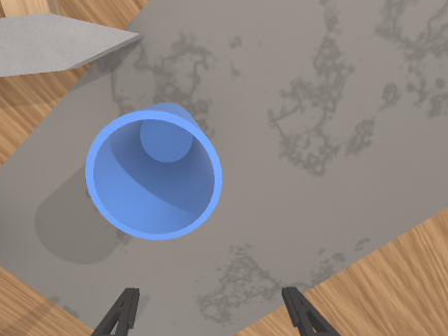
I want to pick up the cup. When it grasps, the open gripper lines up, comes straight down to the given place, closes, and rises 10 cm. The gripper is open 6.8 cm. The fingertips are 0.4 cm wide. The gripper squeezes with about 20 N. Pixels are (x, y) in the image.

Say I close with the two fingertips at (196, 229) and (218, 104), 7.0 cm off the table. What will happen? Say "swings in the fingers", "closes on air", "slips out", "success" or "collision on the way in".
slips out
